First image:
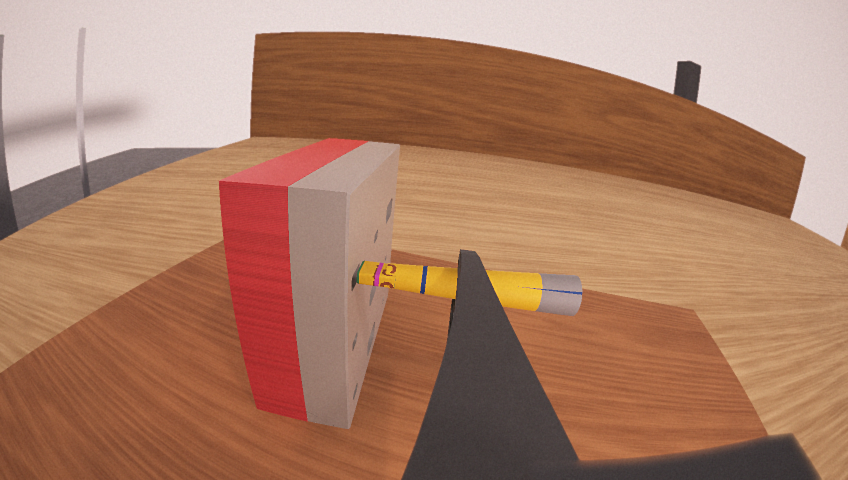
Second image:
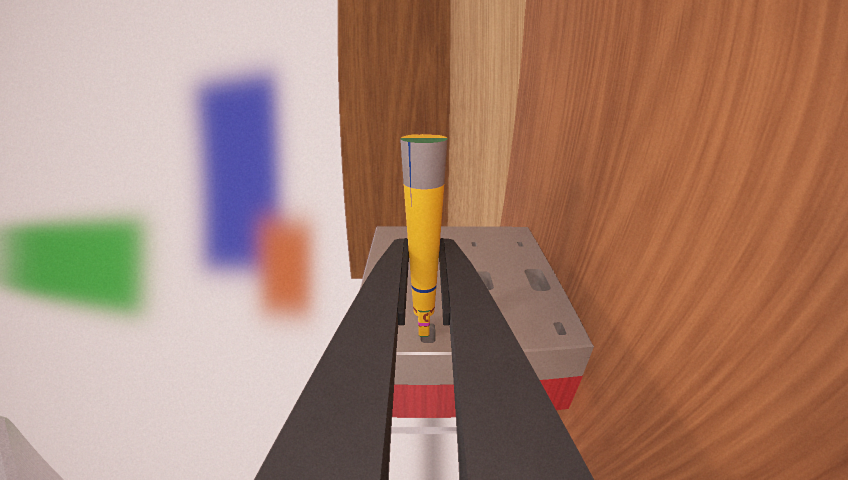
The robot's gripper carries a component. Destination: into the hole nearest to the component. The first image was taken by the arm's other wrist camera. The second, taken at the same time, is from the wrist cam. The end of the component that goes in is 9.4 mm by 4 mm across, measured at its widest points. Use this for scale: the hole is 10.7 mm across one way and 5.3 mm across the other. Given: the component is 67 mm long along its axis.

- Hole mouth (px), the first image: x=355, y=277
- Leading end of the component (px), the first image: x=360, y=271
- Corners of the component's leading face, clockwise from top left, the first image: x=363, y=259, x=362, y=270, x=356, y=284, x=356, y=272
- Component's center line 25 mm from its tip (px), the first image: x=441, y=281
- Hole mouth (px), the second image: x=428, y=332
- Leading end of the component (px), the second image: x=424, y=328
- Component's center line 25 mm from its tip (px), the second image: x=424, y=270
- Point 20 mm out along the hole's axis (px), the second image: x=428, y=287
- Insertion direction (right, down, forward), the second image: [0.00, 0.89, 0.46]
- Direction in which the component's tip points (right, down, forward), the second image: [0.00, 0.89, 0.46]
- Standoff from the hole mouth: 1.0 mm
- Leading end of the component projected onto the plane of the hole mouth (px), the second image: x=424, y=330
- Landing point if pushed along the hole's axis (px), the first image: x=356, y=271
